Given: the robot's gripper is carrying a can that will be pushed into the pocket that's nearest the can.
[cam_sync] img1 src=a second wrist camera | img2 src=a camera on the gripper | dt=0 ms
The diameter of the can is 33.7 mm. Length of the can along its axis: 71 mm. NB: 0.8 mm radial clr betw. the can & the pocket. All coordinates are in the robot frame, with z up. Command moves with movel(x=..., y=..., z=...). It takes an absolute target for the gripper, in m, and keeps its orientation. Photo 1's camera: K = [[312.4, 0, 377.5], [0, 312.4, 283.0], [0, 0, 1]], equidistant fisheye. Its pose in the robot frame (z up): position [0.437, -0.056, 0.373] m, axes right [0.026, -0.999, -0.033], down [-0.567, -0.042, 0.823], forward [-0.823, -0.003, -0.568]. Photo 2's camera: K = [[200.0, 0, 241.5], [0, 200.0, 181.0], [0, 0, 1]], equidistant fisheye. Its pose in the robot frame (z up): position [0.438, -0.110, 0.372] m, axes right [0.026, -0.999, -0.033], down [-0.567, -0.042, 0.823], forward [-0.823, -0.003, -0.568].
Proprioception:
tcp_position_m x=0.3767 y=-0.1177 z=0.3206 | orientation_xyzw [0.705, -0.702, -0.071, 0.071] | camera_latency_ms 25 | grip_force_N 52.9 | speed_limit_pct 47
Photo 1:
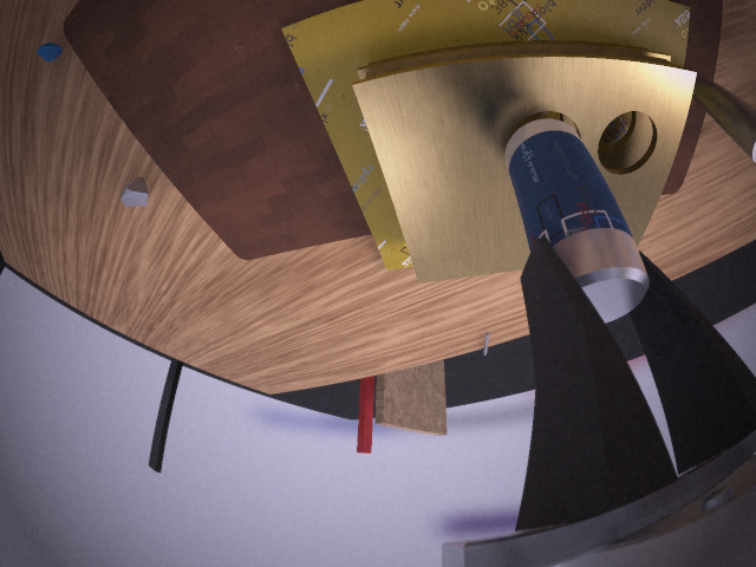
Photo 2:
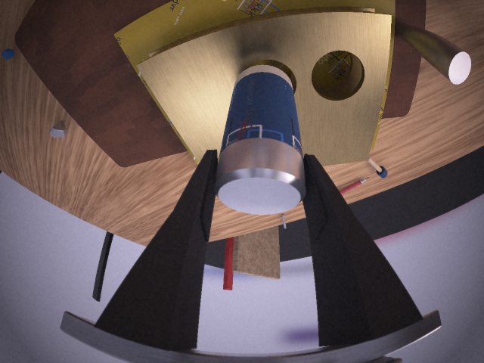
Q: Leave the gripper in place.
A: movel(x=0.3767, y=-0.1177, z=0.3206)
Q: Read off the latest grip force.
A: 52.9 N
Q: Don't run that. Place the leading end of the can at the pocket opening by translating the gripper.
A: movel(x=0.3767, y=-0.1202, z=0.3173)
